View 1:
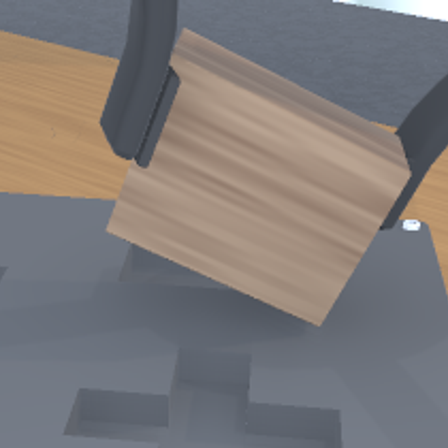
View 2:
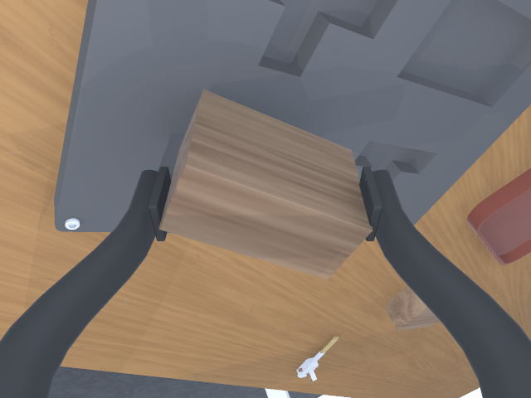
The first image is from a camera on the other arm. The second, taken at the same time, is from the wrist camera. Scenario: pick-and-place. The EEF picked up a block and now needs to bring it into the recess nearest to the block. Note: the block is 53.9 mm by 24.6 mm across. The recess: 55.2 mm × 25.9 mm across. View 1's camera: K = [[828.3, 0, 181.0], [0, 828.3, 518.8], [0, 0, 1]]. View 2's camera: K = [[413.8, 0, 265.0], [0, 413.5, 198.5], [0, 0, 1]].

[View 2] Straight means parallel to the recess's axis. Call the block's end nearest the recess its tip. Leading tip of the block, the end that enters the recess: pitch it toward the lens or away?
Toward the lens
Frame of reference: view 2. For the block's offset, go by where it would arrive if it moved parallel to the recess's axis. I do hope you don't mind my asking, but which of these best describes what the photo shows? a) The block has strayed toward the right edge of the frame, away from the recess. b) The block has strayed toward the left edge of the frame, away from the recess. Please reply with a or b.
a
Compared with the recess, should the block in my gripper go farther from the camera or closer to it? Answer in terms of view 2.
It should go farther from the camera.
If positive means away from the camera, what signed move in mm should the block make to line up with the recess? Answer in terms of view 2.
+14 mm
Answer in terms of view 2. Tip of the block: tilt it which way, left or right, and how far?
17° to the left
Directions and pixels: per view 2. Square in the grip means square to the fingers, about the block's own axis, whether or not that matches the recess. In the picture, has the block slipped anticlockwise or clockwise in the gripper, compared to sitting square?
clockwise
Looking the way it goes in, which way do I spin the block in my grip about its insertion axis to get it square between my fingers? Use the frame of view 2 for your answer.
Counterclockwise
